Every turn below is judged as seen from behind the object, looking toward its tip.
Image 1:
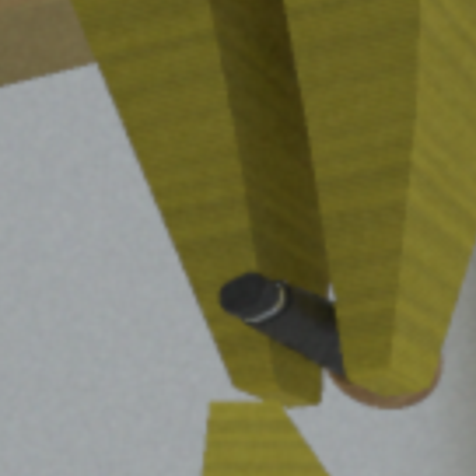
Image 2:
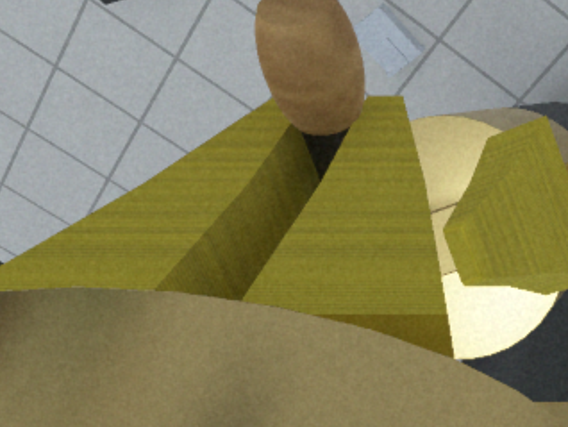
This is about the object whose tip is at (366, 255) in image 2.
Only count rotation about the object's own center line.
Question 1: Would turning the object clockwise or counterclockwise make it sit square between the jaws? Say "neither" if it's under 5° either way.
counterclockwise
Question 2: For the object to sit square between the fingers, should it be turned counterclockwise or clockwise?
counterclockwise
